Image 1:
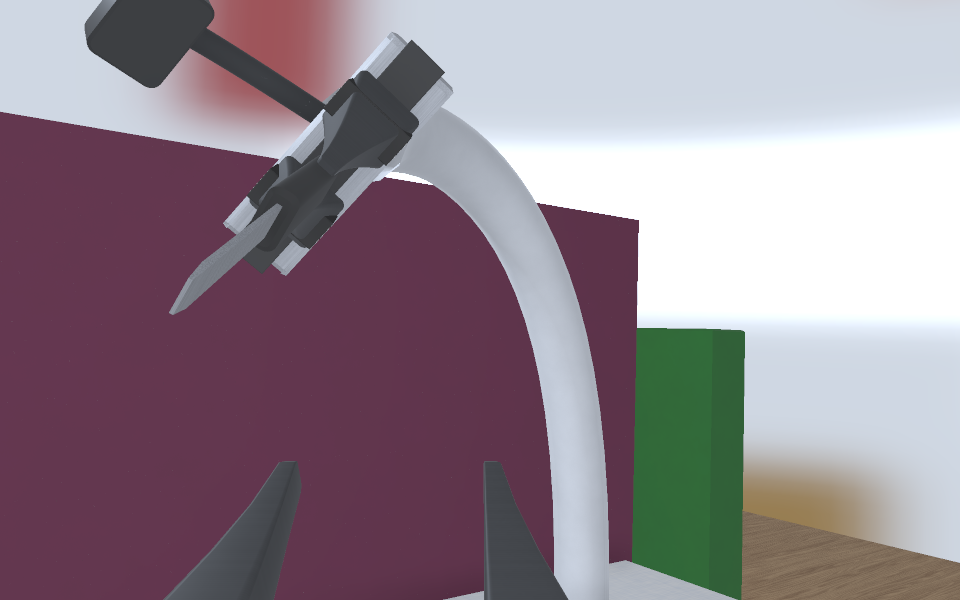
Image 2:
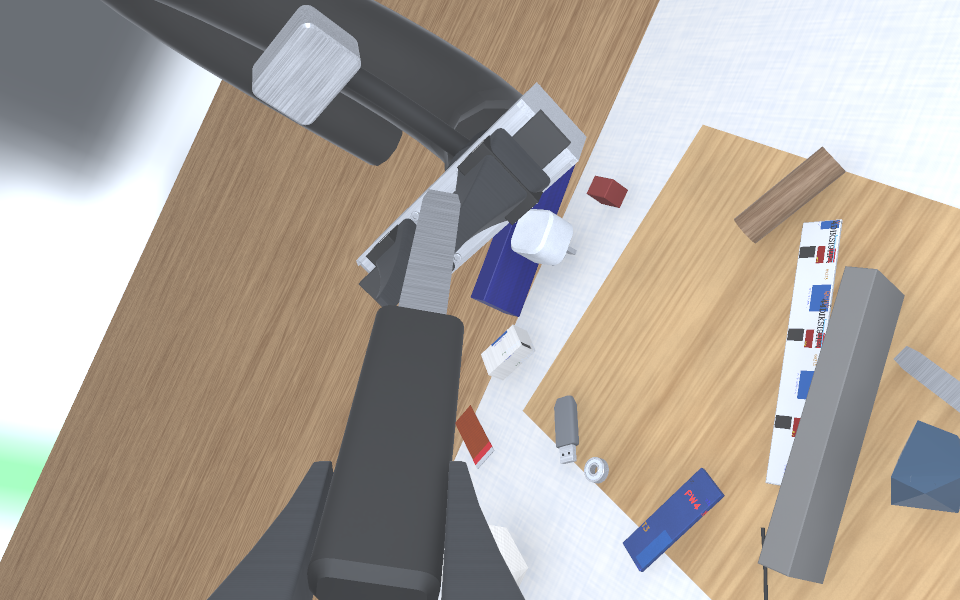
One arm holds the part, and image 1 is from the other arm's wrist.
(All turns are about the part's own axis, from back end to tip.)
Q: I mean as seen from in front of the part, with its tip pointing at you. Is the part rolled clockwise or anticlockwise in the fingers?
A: Anticlockwise
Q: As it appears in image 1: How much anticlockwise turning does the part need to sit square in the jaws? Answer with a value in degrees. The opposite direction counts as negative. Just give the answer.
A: -10
